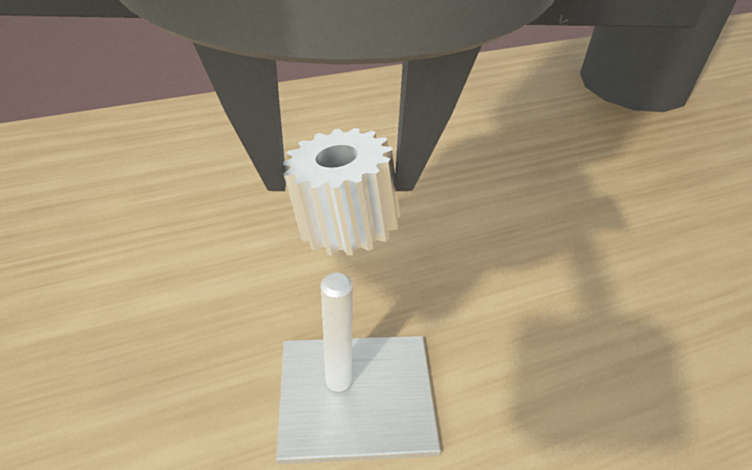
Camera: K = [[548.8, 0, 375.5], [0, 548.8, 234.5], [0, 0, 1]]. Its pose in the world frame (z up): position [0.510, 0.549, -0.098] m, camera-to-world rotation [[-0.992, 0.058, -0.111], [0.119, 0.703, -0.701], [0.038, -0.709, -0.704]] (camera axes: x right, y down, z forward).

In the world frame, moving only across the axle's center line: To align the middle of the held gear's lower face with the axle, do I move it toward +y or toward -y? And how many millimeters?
1.1 mm -y
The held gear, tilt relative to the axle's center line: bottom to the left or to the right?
Right
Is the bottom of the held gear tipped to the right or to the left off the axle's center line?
Right
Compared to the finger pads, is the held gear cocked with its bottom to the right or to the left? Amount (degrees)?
9 degrees right
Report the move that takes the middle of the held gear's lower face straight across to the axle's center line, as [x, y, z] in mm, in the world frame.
[3.6, -1.1, 0.0]
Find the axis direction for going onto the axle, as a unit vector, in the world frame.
[0.00, 0.00, -1.00]
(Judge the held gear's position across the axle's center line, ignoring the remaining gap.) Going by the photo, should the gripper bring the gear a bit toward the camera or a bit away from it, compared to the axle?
A bit away from the camera, 0.8 mm.
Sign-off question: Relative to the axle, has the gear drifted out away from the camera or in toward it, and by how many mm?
In toward the camera, 0.8 mm
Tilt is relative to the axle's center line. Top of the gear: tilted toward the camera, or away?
Away
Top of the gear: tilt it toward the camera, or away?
Toward
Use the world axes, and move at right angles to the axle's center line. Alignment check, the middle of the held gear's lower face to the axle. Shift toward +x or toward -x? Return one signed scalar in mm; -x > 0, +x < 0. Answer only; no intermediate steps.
-3.6
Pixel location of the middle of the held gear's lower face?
[349, 221]
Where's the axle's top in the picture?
[336, 281]
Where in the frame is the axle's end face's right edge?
[348, 281]
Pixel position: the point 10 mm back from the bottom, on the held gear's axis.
[343, 190]
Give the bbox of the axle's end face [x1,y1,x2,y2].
[325, 273, 348, 290]
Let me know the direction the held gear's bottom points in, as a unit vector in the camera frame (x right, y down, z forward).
[0.13, 0.77, 0.63]
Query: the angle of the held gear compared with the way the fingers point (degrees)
11
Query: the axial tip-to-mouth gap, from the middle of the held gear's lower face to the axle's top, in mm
25.1
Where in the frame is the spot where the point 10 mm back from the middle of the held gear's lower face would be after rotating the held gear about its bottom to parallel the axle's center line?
[349, 192]
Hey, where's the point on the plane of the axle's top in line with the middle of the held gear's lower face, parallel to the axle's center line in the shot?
[349, 283]
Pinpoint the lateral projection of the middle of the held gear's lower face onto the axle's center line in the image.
[335, 219]
